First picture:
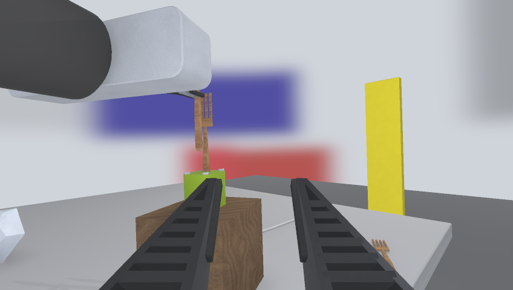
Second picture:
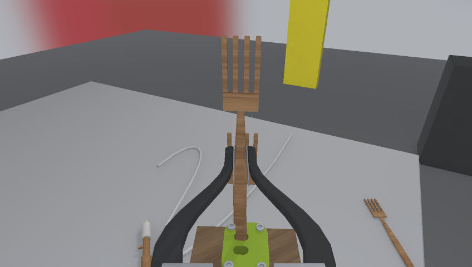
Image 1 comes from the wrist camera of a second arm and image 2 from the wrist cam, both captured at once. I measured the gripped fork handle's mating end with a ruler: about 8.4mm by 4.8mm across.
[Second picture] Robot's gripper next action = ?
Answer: It's lined up and straight, so push it straight in.
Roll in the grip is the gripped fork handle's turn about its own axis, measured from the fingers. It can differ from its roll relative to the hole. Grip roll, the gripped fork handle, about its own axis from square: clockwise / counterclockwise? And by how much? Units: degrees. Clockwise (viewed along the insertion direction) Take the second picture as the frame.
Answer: clockwise, 4.2 degrees
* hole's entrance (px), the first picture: (200, 172)
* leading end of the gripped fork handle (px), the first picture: (199, 151)
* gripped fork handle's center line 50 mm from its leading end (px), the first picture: (197, 105)
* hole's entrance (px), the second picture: (240, 250)
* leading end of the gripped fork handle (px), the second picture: (239, 226)
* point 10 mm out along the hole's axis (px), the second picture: (240, 240)
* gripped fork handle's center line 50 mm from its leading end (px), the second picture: (240, 165)
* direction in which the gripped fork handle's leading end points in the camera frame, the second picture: [0.00, 0.87, 0.49]
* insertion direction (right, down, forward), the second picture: [0.00, 0.87, 0.48]
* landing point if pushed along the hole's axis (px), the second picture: (239, 250)
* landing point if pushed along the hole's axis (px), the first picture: (199, 172)
